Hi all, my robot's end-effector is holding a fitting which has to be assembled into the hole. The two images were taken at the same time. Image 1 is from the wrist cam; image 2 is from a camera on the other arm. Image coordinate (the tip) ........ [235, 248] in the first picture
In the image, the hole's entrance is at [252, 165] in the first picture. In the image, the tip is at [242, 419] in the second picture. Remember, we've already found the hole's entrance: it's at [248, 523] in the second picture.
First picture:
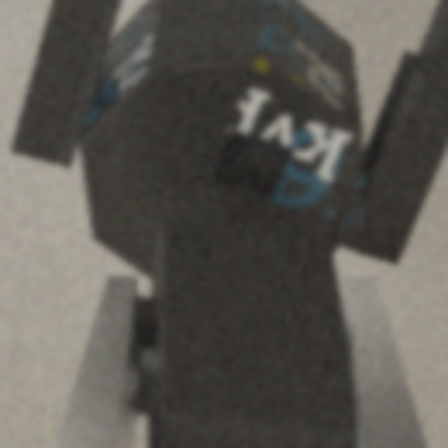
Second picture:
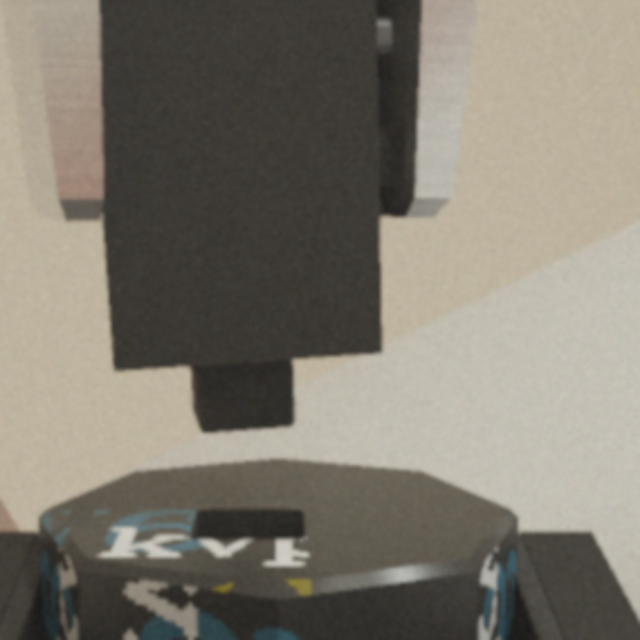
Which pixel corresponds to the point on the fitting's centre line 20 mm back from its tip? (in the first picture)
[242, 332]
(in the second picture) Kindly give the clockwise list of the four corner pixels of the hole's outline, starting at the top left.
[196, 509], [303, 509], [306, 540], [188, 540]
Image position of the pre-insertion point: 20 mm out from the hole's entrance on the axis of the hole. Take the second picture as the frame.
[247, 286]
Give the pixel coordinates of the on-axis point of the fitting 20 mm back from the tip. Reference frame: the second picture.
[232, 198]
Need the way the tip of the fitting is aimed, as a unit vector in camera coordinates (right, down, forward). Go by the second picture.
[0.04, 0.97, 0.23]
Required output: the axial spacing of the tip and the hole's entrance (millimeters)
7.2 mm
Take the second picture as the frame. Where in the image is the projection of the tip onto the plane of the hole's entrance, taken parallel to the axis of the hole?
[243, 496]
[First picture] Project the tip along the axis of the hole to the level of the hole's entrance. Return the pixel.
[235, 219]
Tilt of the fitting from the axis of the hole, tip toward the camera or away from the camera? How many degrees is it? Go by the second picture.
away, 3°
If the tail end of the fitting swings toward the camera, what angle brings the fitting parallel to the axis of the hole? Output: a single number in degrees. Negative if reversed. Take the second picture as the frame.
-3
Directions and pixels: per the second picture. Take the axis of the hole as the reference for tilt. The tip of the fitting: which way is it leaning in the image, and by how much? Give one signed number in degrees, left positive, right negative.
-2°
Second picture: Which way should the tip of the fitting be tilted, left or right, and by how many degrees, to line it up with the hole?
Left, 2 degrees
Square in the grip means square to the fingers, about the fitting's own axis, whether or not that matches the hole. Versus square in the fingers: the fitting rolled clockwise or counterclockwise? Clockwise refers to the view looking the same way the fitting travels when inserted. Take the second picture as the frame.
clockwise
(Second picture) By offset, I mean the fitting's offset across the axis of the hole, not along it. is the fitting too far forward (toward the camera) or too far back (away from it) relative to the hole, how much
too far back, 9.3 mm
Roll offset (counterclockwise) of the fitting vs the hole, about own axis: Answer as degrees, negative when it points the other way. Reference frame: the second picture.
9
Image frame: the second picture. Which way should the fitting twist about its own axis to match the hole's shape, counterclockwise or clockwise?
clockwise
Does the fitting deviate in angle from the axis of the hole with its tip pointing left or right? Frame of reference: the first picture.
left
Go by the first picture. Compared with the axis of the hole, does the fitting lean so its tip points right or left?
left
